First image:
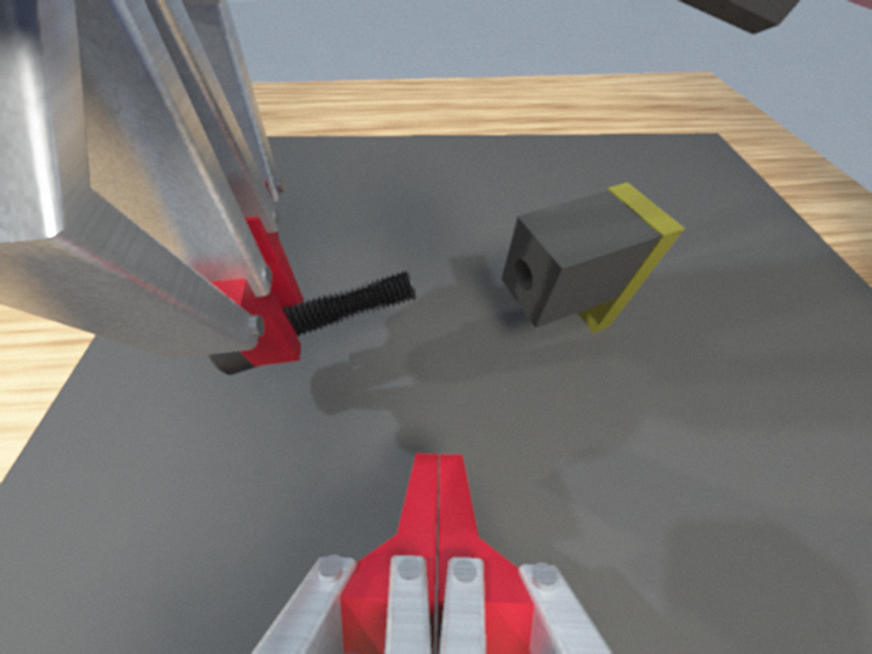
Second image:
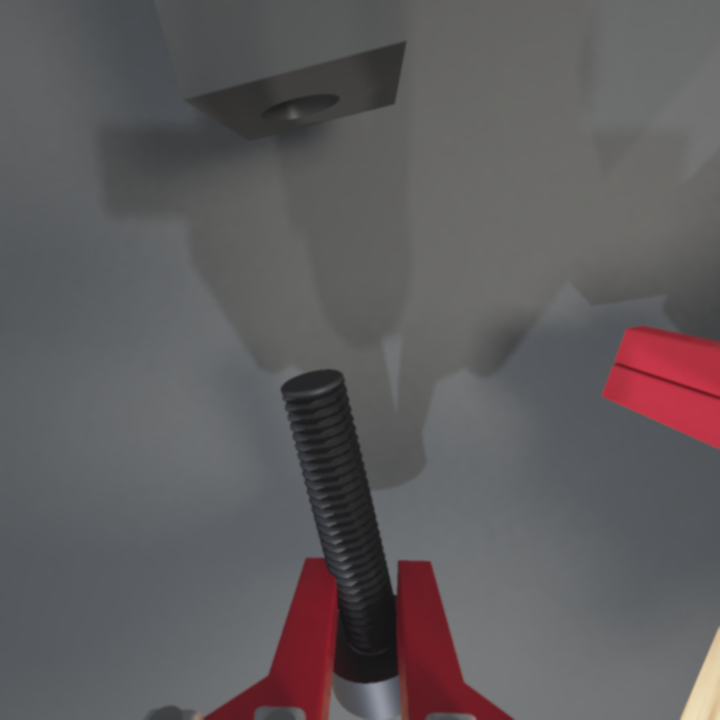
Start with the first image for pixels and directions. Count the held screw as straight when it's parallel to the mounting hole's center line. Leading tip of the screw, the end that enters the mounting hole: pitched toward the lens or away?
Toward the lens
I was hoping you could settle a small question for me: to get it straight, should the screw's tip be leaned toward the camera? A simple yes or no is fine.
No
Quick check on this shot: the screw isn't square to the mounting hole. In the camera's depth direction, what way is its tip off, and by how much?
Toward the camera, 2°
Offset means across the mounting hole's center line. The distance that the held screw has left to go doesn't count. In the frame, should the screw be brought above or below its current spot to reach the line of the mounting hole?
Below
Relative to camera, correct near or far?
Near
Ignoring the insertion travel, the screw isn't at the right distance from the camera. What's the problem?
It's too far from the camera.
